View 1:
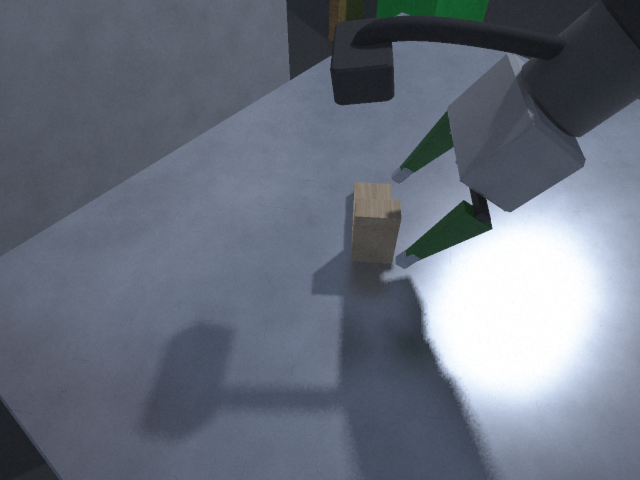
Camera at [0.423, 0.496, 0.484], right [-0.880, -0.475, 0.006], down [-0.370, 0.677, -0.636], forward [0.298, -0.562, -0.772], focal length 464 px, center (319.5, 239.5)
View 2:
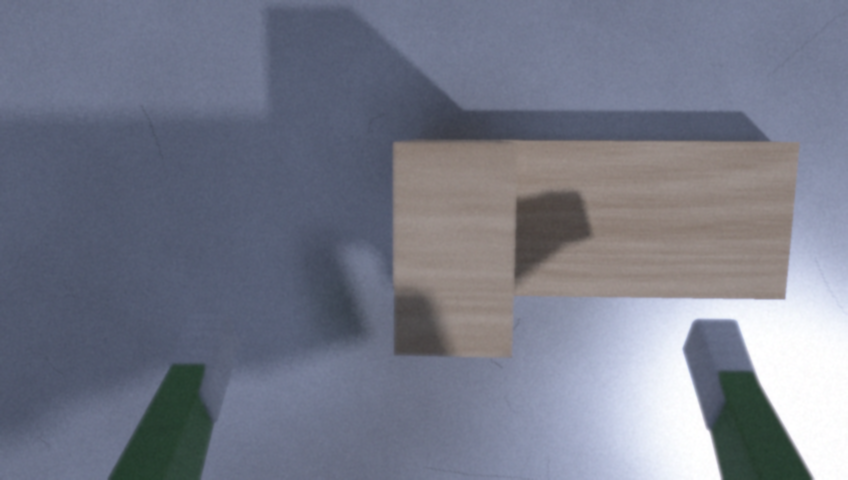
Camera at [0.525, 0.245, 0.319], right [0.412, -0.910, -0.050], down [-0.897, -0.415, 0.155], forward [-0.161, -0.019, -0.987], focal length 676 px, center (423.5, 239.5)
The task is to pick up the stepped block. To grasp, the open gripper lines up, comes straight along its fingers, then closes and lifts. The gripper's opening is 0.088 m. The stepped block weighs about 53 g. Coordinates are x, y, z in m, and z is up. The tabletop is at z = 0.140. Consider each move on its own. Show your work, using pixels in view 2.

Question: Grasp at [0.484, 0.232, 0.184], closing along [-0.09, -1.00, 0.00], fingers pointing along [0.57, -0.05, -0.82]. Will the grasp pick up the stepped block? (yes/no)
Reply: Open fingertips: [244, 234] and [612, 443]
Their height above the table: 0.044 m
Way in: clear.
The fingers overlap it by 0.005 m from their tips.
They only catch its edge, so the first finger pushes it aside.
Answer: no

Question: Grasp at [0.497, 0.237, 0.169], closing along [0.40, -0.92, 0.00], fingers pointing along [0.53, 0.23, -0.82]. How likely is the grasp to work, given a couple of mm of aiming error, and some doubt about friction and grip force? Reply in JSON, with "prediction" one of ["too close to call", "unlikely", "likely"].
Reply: Open fingertips: [243, 257] and [634, 267]
Their height above the table: 0.029 m
Way in: clear.
The fingers overlap it by 0.024 m from their tips.
Width at the pads: 0.020 m
Once gripped, the pads press on it head-on.
Weight: about 53 g
Center of mass: [539, 223]
The pads can hold that.
Answer: {"prediction": "likely"}

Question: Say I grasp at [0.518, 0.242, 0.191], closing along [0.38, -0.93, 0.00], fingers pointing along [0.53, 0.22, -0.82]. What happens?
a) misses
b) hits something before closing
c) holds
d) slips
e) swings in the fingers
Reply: Open fingertips: [226, 163] and [696, 183]
Their height above the table: 0.051 m
Way in: clear.
The fingers overlap it by 0.015 m from their tips.
Width at the pads: 0.021 m
Once gripped, the pads press on it head-on.
Weight: about 53 g
Center of mass: [539, 223]
The pads can hold that.
Answer: c

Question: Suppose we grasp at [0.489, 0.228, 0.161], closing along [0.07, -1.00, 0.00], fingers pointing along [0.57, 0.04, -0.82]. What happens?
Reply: Open fingertips: [287, 236] and [630, 365]
Their height above the table: 0.021 m
Way in: clear.
The fingers overlap it by 0.010 m from their tips.
They meet a corner or a slope.
That's too steep for friction to hold.
Answer: It slips out as the fingers close.
